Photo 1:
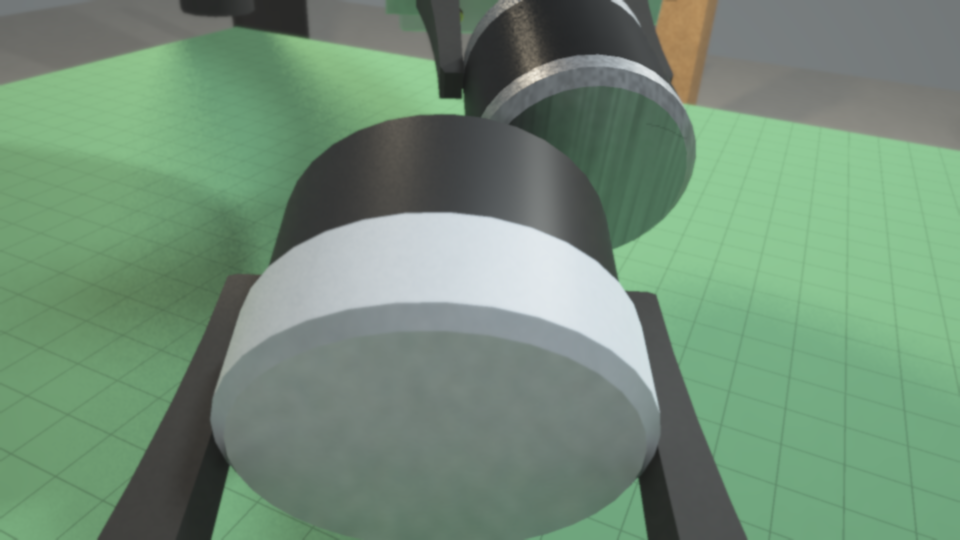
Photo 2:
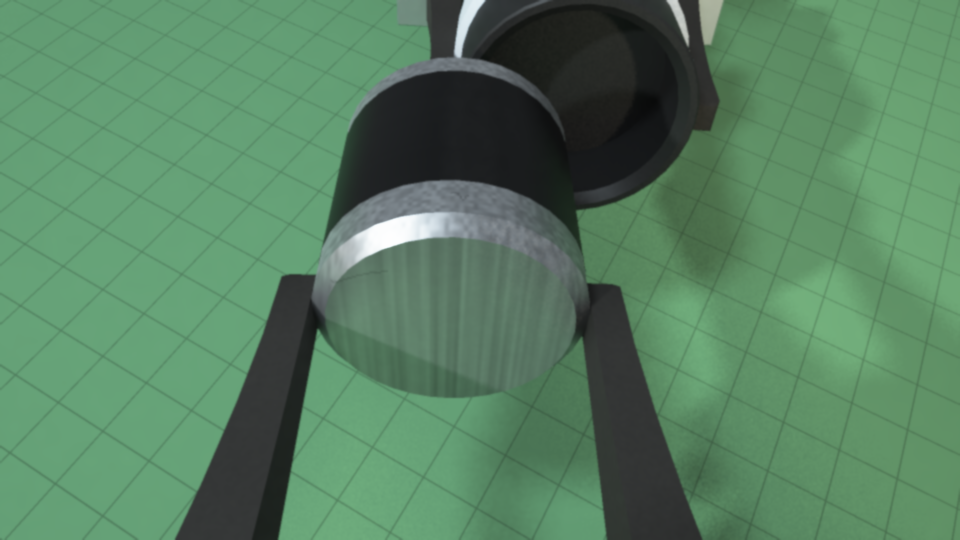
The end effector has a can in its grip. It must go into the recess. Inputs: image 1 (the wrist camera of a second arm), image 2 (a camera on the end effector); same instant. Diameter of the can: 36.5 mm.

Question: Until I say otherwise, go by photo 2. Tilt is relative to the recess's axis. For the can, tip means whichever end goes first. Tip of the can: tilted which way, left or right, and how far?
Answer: 2° to the left
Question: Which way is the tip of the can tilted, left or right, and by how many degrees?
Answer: Left, 2 degrees
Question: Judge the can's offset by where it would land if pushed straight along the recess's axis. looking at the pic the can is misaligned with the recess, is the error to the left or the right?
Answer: to the left
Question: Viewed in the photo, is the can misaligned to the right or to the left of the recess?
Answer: Left
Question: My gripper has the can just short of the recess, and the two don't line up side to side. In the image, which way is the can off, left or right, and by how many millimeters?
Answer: Left, 21 mm
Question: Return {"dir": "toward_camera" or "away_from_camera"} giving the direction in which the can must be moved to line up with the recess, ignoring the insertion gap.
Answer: {"dir": "away_from_camera"}
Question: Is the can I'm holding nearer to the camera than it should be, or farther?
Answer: It's nearer than it should be.
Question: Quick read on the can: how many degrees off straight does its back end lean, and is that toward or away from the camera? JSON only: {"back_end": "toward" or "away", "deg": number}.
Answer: {"back_end": "away", "deg": 4}
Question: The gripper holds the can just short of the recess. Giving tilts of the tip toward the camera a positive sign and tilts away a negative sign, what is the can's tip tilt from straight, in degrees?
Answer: +4°
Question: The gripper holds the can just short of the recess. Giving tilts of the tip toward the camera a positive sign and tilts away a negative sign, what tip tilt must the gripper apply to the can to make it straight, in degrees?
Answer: -4°
